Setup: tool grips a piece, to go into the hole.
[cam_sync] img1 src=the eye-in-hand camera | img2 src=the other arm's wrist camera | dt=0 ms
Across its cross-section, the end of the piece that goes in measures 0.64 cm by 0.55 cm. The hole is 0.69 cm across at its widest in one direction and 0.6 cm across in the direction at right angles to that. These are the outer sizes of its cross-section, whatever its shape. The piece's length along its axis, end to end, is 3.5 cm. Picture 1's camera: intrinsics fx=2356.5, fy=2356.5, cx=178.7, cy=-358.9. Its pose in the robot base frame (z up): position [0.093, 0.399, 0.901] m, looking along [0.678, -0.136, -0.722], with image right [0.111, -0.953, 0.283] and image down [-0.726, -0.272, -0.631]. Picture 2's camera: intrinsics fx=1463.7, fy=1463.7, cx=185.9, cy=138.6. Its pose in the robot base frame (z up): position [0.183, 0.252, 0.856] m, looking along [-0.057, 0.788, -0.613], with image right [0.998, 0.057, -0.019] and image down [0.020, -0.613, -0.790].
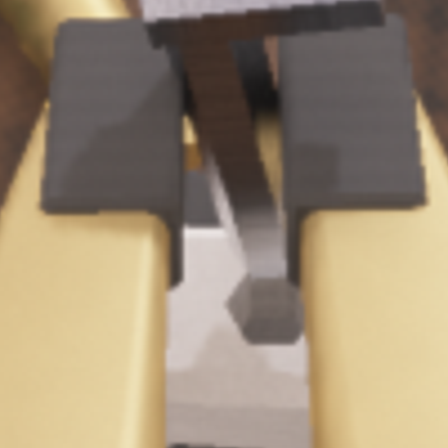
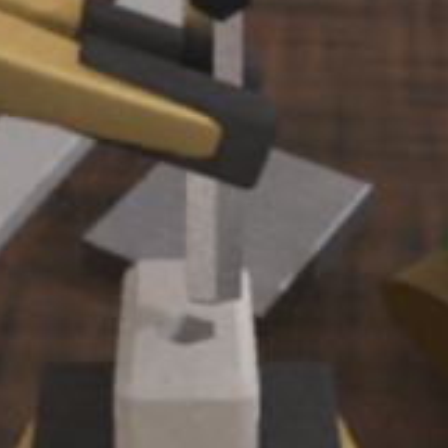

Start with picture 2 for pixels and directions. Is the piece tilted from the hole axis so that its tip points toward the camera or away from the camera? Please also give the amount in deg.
toward, 8°
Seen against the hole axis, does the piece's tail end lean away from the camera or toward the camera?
away
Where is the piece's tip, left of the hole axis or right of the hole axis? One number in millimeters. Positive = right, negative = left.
3
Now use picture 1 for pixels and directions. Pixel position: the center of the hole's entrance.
[271, 305]
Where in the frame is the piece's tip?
[273, 244]
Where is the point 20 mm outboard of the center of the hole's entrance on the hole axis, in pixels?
[272, 160]
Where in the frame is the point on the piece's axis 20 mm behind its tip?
[229, 95]
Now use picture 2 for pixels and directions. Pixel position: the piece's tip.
[213, 296]
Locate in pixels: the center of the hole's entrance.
[185, 329]
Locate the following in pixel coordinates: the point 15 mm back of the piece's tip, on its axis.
[212, 150]
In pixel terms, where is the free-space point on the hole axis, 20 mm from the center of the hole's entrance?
[185, 143]
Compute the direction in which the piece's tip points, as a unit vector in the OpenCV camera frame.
[0.01, 0.98, 0.20]
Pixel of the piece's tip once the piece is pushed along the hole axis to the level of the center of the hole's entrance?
[213, 329]
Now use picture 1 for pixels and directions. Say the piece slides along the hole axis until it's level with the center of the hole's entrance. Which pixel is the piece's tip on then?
[273, 269]
